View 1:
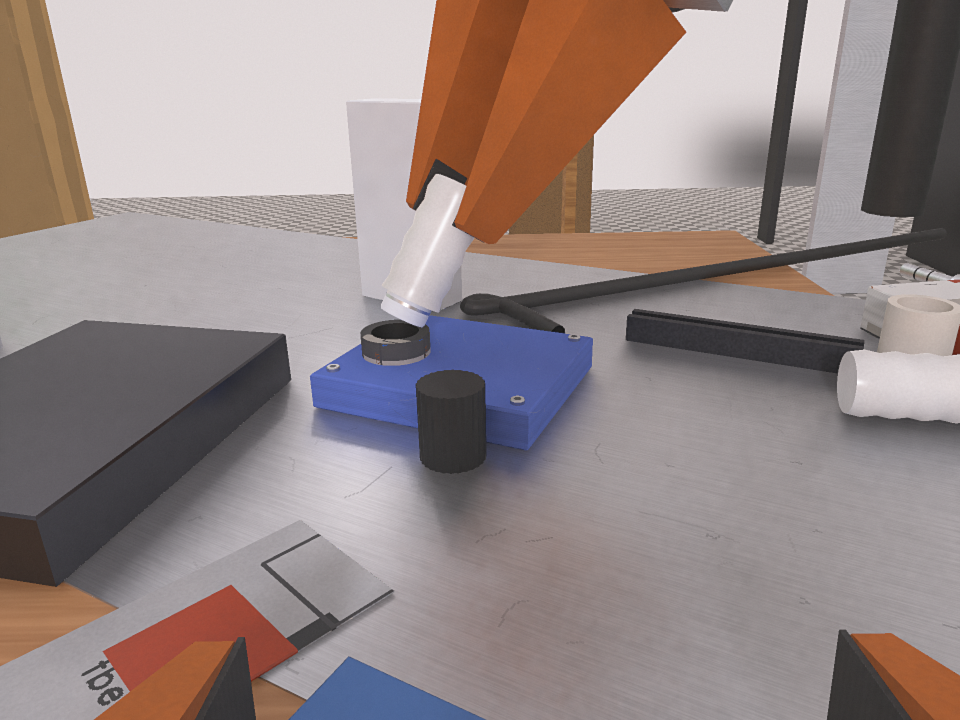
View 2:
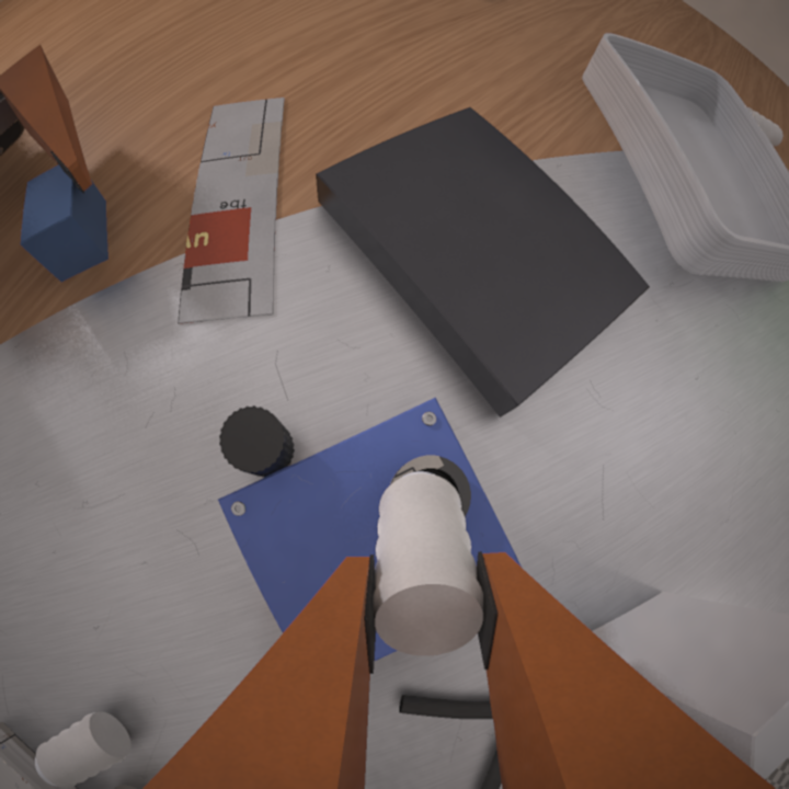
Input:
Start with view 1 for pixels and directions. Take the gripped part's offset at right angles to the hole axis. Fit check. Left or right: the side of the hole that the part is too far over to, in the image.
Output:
Right

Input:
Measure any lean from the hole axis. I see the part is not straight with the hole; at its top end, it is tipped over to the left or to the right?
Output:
It is tipped to the right.

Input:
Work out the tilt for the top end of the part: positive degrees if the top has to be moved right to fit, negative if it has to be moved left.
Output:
-28°

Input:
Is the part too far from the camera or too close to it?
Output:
Too close to the camera, by 3.6 mm.

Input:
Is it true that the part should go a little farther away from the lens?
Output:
Yes

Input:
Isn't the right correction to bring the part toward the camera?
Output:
No

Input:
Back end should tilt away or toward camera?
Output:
toward

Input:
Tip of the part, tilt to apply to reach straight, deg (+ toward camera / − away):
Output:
-13°

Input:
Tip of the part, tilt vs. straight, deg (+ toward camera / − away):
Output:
13°
